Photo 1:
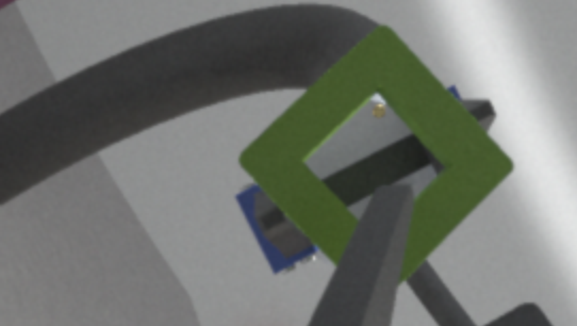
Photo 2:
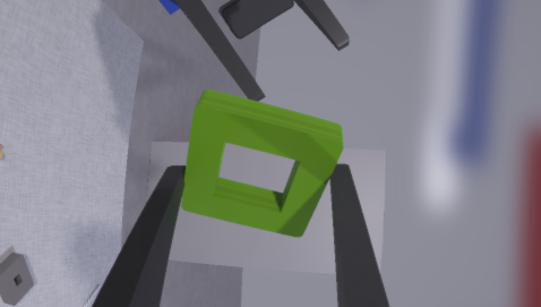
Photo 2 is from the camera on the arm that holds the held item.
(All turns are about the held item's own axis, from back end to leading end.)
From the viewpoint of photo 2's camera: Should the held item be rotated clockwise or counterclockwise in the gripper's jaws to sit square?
Counterclockwise
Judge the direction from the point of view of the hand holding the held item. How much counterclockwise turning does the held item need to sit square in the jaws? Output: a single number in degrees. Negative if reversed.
17
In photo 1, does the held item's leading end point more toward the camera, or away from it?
Toward
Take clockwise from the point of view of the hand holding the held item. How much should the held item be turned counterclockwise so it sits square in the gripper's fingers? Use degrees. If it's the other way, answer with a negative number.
17
